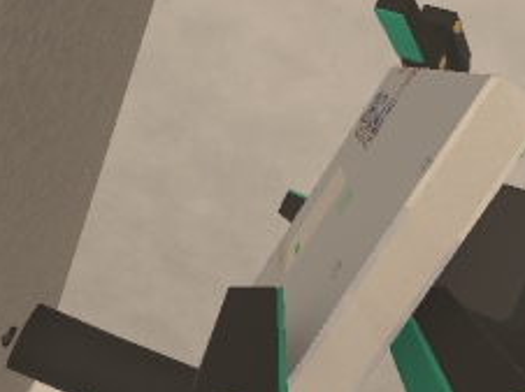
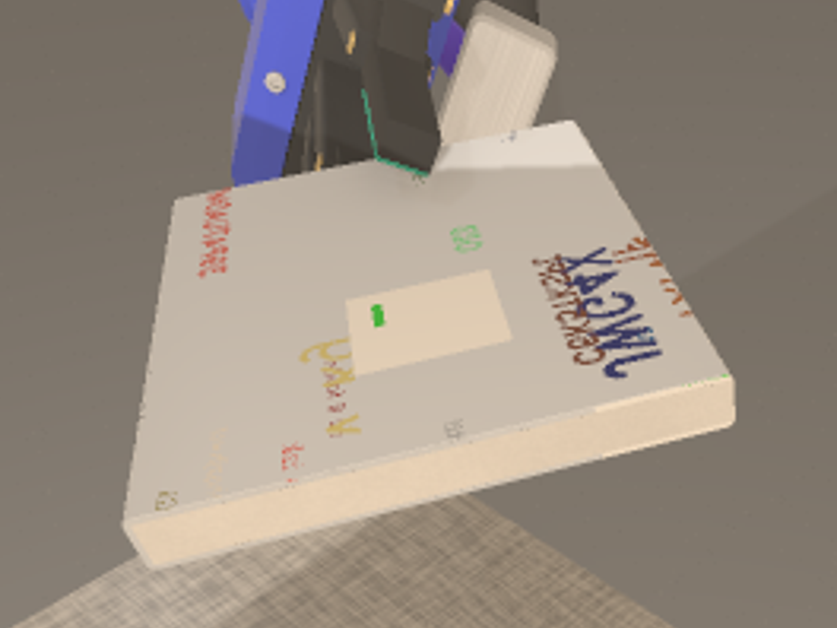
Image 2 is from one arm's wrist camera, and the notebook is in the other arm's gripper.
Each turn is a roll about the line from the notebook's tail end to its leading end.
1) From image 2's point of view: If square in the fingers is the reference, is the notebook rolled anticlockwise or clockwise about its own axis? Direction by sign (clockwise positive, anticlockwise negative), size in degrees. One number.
-31

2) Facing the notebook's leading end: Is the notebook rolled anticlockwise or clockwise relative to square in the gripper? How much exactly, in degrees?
Anticlockwise, 31 degrees
